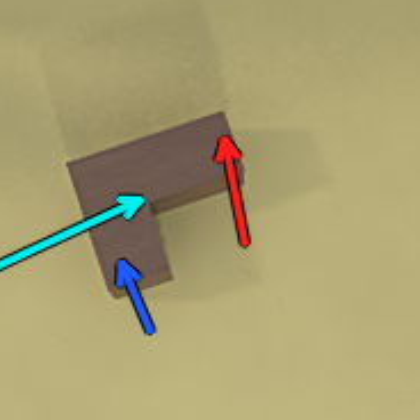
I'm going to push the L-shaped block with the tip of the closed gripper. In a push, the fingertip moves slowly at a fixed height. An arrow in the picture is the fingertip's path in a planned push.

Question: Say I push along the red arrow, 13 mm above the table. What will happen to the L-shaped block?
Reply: It slides, and turns counterclockwise by about 30° (seen from above).

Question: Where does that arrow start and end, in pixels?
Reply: From (244, 243) to (224, 139)
